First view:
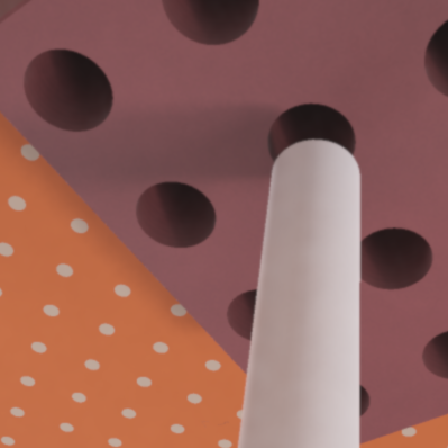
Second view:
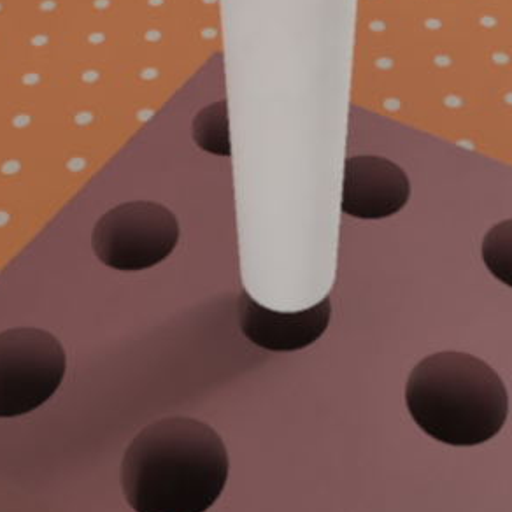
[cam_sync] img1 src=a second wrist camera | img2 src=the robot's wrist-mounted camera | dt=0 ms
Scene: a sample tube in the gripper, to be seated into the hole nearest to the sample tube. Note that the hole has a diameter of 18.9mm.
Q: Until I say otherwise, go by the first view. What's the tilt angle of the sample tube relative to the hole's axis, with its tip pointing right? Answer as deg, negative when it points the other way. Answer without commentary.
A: 0.8

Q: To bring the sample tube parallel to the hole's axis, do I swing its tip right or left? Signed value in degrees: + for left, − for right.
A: 0.8

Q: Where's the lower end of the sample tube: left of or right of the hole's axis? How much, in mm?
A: right, 1.2 mm

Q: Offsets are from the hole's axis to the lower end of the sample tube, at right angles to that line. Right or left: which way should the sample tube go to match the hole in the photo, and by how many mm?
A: Left, 1.2 mm

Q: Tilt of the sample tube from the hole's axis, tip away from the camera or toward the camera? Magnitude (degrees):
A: toward, 3.4°

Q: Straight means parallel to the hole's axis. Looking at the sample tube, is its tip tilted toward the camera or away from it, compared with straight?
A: toward

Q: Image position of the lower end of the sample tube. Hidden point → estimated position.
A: [315, 173]

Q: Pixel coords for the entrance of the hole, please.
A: [311, 143]

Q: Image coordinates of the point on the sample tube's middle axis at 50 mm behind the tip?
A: [304, 360]

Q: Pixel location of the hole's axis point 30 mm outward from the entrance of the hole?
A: [307, 227]

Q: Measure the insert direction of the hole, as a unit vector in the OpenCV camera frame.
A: [0.07, -0.67, 0.73]

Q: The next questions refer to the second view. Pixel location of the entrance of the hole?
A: [283, 309]

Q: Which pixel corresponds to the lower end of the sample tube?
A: [288, 272]

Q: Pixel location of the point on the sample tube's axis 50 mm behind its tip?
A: [288, 91]

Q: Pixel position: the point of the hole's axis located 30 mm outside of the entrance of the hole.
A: [280, 215]

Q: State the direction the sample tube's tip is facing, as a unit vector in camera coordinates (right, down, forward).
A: [0.00, 0.65, 0.76]

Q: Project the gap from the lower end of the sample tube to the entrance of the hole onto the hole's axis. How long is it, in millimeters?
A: 11.9 mm

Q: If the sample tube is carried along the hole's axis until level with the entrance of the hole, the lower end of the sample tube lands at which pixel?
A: [288, 306]

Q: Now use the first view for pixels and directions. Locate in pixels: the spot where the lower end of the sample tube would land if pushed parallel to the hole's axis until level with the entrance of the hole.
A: [317, 143]

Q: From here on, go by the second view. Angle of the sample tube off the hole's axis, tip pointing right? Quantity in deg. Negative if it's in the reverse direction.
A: -0.7
